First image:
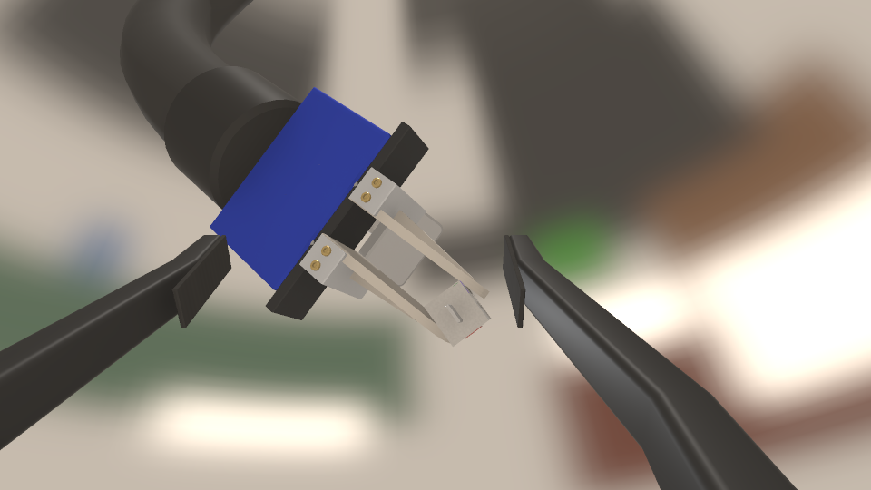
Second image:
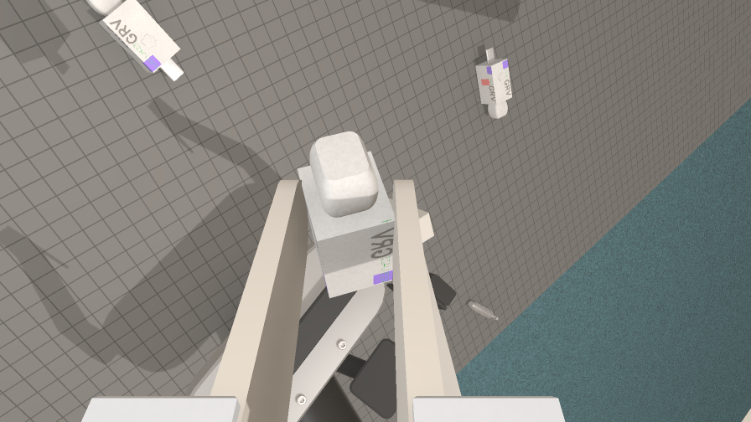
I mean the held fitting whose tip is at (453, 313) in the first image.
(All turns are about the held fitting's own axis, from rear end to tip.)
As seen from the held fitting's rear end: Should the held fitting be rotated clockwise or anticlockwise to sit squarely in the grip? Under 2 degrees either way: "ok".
clockwise

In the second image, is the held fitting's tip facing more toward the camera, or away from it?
away

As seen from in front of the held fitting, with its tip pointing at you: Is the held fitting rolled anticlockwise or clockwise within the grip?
clockwise
